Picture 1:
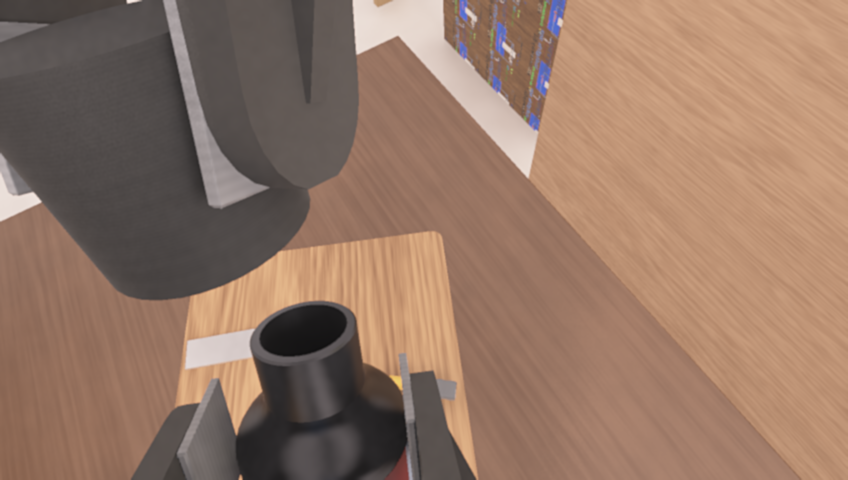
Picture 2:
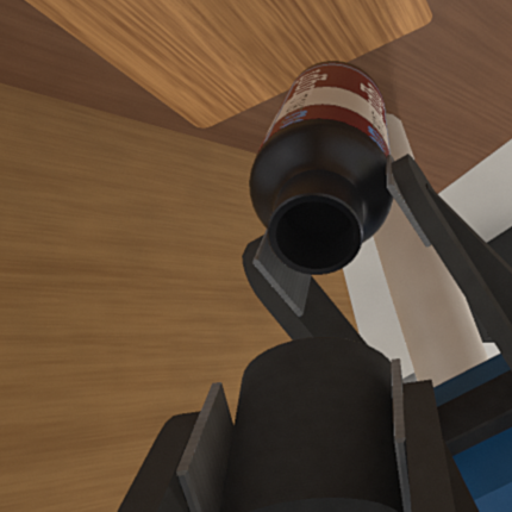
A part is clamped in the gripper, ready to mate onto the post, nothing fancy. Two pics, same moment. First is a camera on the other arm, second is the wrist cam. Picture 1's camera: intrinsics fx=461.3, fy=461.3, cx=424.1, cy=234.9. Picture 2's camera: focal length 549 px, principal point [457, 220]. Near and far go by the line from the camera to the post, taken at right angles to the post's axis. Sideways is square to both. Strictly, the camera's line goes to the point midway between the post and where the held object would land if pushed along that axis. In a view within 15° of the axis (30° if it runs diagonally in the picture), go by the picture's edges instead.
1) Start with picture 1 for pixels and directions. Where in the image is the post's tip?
[304, 328]

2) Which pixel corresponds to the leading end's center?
[213, 227]

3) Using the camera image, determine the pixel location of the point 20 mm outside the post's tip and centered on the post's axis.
[281, 224]

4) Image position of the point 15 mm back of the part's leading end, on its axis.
[150, 117]

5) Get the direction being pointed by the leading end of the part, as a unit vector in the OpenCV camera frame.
[0.16, 0.76, 0.63]

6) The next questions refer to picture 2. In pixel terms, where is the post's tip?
[315, 236]

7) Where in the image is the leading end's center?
[321, 380]

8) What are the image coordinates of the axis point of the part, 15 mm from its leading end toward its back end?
[316, 470]

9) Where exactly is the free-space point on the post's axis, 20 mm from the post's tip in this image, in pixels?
[306, 293]

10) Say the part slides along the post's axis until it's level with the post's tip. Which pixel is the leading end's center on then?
[329, 294]

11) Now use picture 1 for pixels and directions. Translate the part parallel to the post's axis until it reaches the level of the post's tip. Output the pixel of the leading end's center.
[257, 384]

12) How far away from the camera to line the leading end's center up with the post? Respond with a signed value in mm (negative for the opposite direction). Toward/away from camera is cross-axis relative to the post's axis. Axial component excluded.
10.8

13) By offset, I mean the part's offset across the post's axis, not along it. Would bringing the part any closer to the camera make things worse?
Yes

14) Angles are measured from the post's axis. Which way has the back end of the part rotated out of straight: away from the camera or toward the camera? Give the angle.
Toward the camera, 11.0°

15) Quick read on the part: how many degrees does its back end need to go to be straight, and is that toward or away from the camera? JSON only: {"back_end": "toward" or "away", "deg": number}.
{"back_end": "away", "deg": 11.0}

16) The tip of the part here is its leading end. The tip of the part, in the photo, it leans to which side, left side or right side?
right

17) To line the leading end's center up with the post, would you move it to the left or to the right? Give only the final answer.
right

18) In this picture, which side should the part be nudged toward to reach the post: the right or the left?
It should be nudged toward the right.

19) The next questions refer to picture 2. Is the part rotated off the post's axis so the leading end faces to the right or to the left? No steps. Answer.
left

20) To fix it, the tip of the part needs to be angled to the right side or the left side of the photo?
It needs to be angled to the right side.
